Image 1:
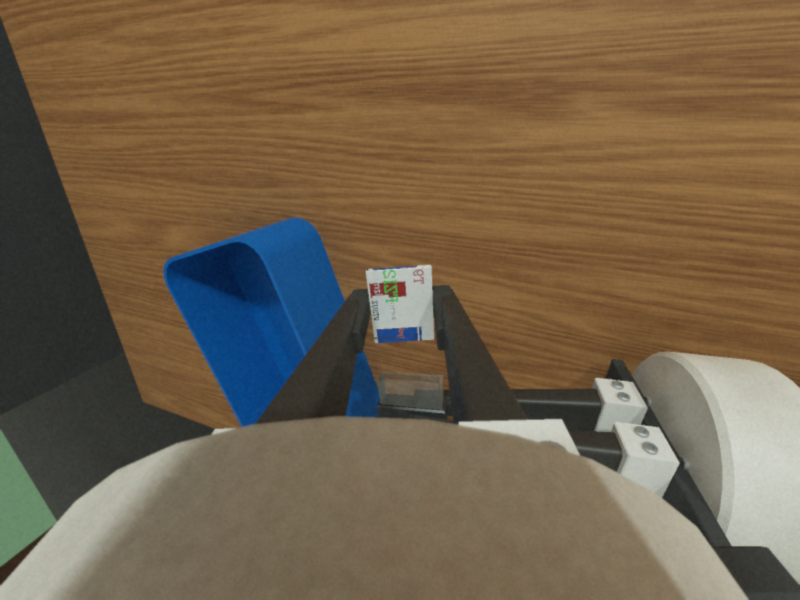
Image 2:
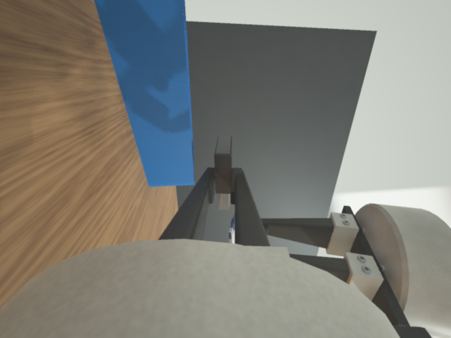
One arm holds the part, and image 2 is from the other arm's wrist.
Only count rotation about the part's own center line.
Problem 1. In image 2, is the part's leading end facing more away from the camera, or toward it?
Toward
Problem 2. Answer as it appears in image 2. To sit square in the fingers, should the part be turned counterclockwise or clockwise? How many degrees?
1° counterclockwise
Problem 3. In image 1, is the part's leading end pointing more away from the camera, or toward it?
Away
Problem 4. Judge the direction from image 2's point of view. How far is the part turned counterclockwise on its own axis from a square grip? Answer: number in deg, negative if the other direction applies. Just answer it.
-1
